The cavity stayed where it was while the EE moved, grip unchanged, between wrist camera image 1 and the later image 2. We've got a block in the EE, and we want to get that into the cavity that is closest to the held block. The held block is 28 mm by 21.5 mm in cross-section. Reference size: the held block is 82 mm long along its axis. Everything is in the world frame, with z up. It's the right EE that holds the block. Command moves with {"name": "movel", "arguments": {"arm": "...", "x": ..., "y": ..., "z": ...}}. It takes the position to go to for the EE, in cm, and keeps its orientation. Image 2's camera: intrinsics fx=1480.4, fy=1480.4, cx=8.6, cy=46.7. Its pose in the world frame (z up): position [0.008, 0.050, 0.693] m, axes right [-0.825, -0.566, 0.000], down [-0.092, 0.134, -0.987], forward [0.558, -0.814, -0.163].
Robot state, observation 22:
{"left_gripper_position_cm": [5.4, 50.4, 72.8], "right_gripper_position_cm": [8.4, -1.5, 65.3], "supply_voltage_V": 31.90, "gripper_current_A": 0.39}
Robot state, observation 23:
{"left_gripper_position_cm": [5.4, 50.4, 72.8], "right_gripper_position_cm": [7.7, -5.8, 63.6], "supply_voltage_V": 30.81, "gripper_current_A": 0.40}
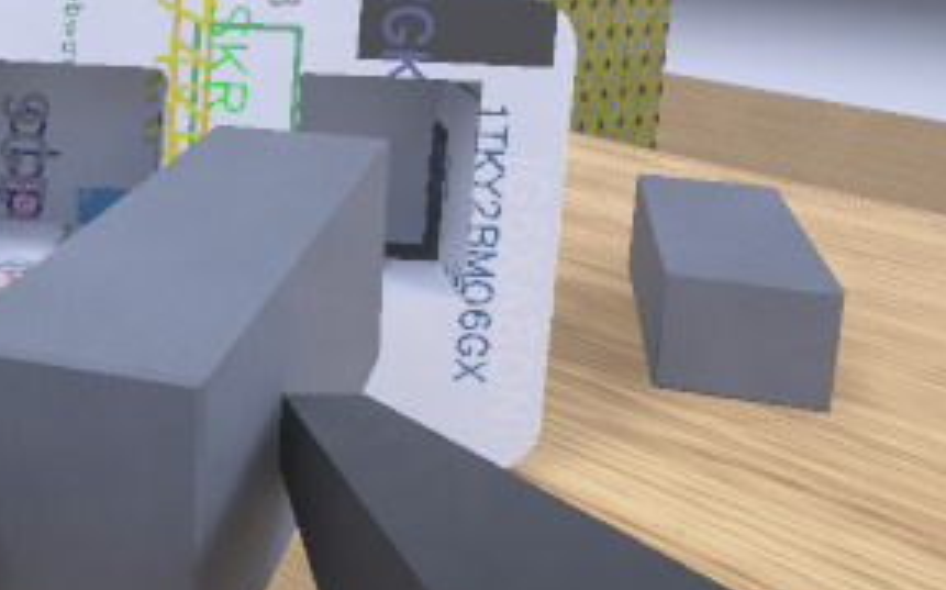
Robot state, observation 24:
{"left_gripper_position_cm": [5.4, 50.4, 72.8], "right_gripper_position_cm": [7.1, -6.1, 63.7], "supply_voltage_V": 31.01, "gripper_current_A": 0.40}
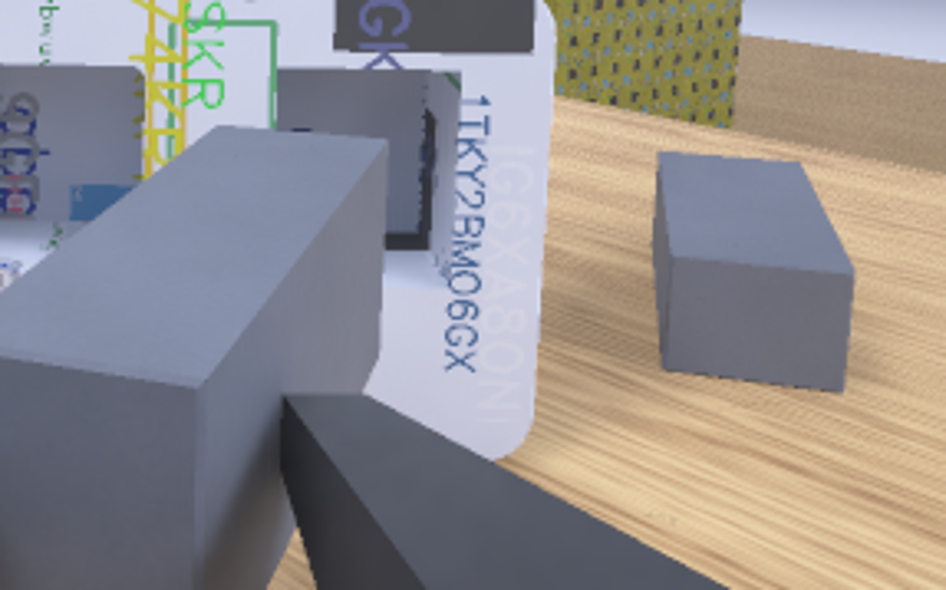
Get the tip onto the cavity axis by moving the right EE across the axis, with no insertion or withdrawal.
{"name": "movel", "arguments": {"arm": "right", "x": 6.1, "y": -6.7, "z": 63.7}}
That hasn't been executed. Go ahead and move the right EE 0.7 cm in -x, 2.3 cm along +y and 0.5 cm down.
{"name": "movel", "arguments": {"arm": "right", "x": 6.4, "y": -3.8, "z": 63.2}}
